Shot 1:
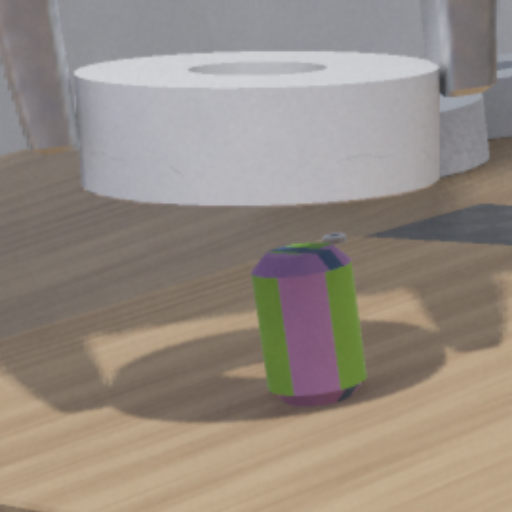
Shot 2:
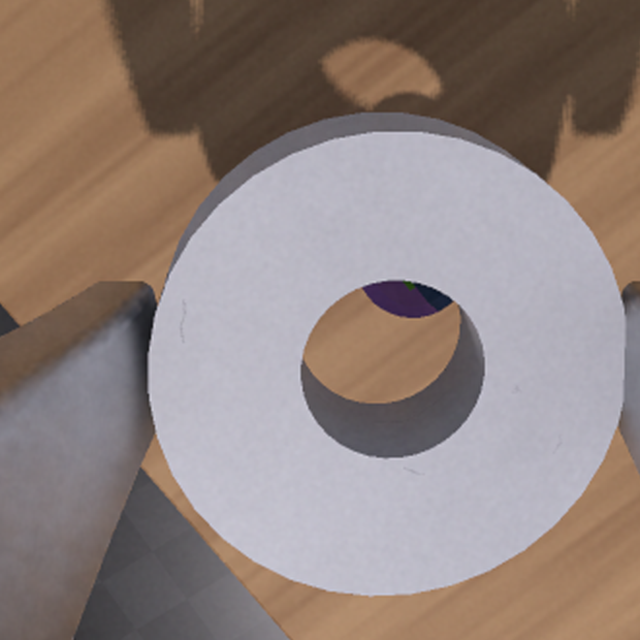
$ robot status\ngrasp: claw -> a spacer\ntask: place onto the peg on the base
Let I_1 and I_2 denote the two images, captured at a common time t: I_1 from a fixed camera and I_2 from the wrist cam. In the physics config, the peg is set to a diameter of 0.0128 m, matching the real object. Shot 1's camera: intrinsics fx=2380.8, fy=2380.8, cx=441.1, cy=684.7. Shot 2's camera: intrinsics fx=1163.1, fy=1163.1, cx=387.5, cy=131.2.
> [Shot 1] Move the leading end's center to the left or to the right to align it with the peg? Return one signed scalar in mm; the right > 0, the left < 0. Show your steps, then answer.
Leading end at (261, 180), peg at (299, 250)
Gap along the axis ≈ 9.8 mm
Pushed straight on, it lands at (272, 259)
Its miss has a component of 27.4 px to the left
Scale that way ≈ 7.98 px/mm
Offset = 27.4 / 7.98 = 3.4 mm
Final answer: 3.4

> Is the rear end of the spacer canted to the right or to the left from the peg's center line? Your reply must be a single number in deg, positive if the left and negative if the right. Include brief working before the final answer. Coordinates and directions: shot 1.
Leading end at (261, 180)
10 mm back along its center line: (258, 97)
If it were straight, that would be at (249, 98)
The difference has a component of 8.8 px to the right
At about 8.23 px/mm, that's 8.8 / 8.23 = 1.1 mm
Its rear end leans asin(1.1 / 10) = 6° that way, so its leading end points to the left
Final answer: -6

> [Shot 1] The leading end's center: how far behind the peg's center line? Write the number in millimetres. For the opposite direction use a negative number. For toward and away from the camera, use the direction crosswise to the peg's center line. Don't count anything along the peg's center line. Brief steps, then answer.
Shot 1: leading end at (261, 180), peg at (299, 250)
Shot 2: leading end at (378, 324), peg at (413, 267)
Let g be the gap along the axis, d the offset away from shot 1's camera, and s the offset to the right in shot 1
s ≈ -3.4 mm
In shot 1 it looks 9.0 mm out along the axis: 0.98 g + 0.18 d = 9.0
In shot 2 it looks 5.5 mm out along the axis: 0.27 g - 0.95 d + 0.16 s = 5.5
Solving: g = 9.8 mm, d = -3.6 mm
Final answer: -3.6
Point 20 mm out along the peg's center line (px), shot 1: (276, 89)
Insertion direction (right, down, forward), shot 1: [0.12, 0.92, 0.36]
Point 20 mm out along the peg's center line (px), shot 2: (417, 324)
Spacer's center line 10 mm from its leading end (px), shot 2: (389, 357)
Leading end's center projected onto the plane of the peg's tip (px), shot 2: (379, 297)

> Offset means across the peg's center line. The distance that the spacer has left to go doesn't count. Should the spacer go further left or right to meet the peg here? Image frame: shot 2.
right

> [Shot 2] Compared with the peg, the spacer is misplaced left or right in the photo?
Left

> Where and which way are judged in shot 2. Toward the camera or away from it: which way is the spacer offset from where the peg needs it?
Away
